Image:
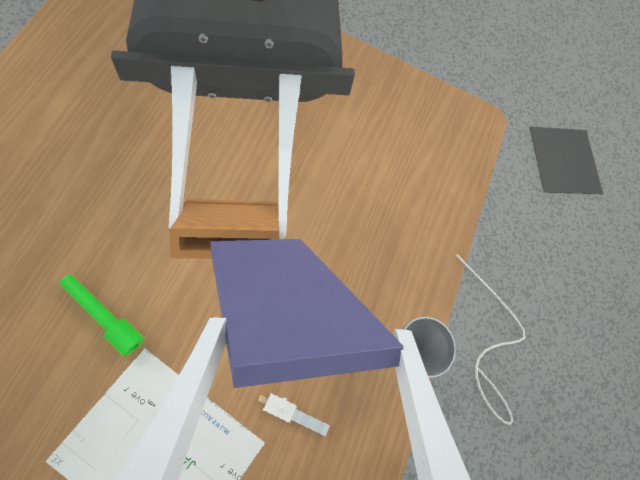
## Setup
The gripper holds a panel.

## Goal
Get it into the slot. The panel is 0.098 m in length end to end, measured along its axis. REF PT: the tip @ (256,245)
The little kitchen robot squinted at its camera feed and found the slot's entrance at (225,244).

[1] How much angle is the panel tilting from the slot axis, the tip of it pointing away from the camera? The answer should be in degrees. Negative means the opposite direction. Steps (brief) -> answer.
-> Tip at (256,245)
50 mm back along its center line: (279,287)
If it were straight, that would be at (252,301)
The difference has a component of 16.6 px nearer to the camera
At about 2.82 px/mm, that's 16.6 / 2.82 = 5.9 mm
Its back end leans asin(5.9 / 50) = 7° that way, so its tip points further from the camera
Answer: 7

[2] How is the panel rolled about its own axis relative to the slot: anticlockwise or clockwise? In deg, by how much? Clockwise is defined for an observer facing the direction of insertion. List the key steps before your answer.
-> Across its tip, its midline runs from (210,247) to (299,244)
Matched to the slot, that would run from (210,247) to (299,244)
So it's rolled about 0°
Answer: 0°

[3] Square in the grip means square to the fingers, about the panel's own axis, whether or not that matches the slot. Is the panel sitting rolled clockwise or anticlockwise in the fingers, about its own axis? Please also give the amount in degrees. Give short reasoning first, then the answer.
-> Across its tip, its midline runs from (210,247) to (299,244)
Square in the fingers, that would run from (210,246) to (299,245)
So it's rolled about 1° anticlockwise
Answer: Anticlockwise, 1°

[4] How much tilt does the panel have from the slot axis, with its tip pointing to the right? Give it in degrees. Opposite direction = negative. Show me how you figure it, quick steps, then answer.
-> Tip at (256,245)
50 mm back along its center line: (279,287)
If it were straight, that would be at (252,301)
The difference has a component of 24.1 px to the right
At about 3.14 px/mm, that's 24.1 / 3.14 = 7.7 mm
Its back end leans asin(7.7 / 50) = 9° that way, so its tip points to the left
Answer: -9

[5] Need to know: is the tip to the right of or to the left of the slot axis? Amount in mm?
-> Right, 13.2 mm

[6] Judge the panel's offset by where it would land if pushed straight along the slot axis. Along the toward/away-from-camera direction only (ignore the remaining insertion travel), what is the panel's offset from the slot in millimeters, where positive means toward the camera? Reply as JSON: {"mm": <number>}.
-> {"mm": 3.6}

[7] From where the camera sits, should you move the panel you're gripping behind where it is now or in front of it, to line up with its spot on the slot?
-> Behind

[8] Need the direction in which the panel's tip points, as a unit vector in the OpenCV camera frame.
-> [-0.29, -0.25, 0.92]

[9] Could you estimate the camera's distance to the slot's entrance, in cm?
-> 19.0 cm

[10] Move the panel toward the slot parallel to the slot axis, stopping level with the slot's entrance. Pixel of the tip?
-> (257,241)
